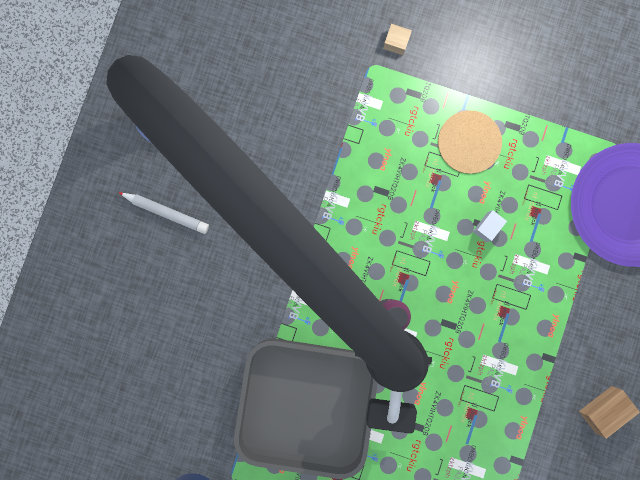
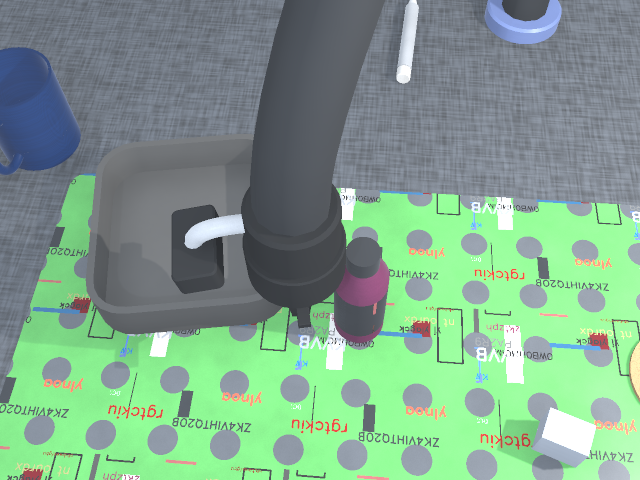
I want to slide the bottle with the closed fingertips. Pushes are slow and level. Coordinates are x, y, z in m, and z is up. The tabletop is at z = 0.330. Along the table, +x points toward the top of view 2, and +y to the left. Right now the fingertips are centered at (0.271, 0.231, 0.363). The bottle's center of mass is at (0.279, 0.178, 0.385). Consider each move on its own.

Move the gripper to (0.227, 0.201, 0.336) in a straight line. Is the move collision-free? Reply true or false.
false

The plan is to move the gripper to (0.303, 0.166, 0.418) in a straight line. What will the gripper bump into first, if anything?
The bottle

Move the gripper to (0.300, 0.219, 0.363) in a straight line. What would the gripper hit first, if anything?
The bottle
